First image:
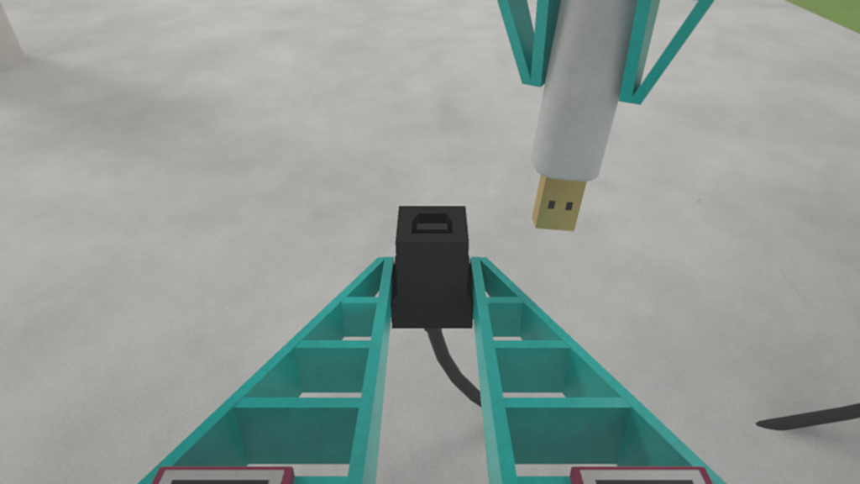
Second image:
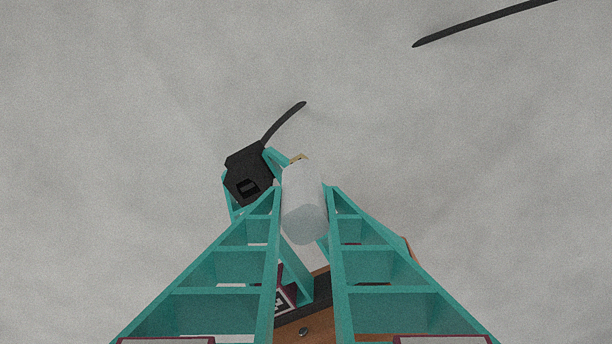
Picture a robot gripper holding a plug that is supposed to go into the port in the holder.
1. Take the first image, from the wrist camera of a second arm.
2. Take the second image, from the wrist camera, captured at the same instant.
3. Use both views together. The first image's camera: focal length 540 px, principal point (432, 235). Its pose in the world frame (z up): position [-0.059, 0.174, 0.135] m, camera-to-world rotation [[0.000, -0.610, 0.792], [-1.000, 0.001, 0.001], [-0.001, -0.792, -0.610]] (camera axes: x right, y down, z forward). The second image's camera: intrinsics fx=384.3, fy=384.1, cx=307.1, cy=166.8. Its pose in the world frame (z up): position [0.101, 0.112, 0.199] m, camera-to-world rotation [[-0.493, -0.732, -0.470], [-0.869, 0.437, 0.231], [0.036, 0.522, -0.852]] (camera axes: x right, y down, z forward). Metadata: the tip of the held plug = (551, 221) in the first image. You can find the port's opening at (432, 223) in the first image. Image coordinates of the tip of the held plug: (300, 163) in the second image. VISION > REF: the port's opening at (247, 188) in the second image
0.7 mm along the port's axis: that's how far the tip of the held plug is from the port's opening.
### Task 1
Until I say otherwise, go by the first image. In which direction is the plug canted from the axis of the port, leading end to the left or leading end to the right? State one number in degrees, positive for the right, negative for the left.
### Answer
-5

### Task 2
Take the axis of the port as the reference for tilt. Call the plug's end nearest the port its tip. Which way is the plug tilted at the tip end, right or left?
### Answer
Left
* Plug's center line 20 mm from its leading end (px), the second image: (301, 184)
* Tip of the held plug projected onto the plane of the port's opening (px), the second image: (300, 162)

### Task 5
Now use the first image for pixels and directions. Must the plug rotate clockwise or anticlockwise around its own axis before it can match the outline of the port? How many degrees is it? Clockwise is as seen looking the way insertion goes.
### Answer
0°

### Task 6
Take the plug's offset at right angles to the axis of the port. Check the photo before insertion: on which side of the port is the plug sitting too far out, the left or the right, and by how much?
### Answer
The right, 24.7 mm

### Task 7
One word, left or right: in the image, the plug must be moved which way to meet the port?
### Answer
left
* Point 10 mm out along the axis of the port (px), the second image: (244, 201)
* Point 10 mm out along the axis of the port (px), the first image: (432, 181)
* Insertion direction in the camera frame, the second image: [-0.01, -0.48, 0.88]

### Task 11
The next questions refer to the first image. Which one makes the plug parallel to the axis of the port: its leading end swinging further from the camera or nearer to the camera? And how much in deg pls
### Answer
5° further
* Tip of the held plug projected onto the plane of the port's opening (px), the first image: (550, 224)
